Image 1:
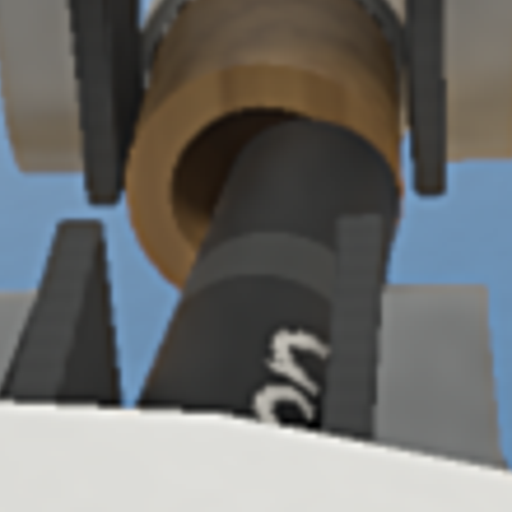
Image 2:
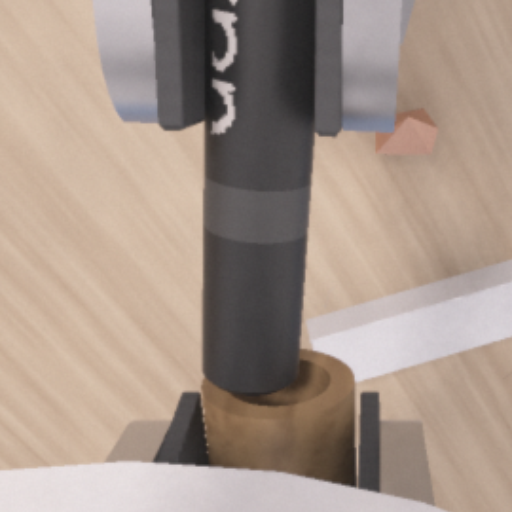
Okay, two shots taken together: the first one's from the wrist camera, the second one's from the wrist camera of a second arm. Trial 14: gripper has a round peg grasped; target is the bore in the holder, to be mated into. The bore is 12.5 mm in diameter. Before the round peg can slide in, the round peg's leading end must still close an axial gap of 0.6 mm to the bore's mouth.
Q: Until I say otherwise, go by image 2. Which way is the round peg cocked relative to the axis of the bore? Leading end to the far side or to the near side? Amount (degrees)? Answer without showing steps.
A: Far side, 0.9°

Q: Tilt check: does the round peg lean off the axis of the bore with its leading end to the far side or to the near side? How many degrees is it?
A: Far side, 0.9°

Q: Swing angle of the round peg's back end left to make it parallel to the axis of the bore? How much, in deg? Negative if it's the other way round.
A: 5.9

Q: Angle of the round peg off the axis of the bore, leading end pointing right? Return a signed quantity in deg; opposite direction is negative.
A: -5.9

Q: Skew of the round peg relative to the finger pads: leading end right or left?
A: Left
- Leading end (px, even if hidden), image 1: (315, 194)
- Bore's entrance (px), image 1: (265, 194)
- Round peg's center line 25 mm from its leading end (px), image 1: (259, 374)
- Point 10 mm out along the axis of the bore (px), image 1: (258, 258)
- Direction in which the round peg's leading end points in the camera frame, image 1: [0.06, -0.37, 0.93]
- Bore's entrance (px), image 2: (278, 380)
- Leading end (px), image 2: (250, 376)
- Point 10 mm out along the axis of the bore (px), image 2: (273, 303)
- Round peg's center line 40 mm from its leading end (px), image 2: (264, 13)
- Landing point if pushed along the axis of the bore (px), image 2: (250, 381)
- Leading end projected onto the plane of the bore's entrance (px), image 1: (315, 190)

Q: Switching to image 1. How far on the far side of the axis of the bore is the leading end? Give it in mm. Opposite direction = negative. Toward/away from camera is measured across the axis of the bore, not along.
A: -0.5

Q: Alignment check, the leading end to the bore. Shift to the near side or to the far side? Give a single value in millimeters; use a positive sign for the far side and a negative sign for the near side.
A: 0.5
